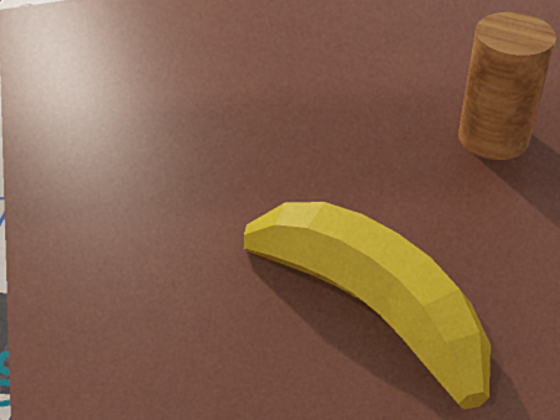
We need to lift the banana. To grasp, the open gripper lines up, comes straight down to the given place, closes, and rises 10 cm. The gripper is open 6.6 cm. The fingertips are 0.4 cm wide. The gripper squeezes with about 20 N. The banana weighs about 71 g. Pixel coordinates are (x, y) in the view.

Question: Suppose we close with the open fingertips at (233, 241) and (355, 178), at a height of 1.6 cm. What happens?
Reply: It slips out of the fingers as they lift.
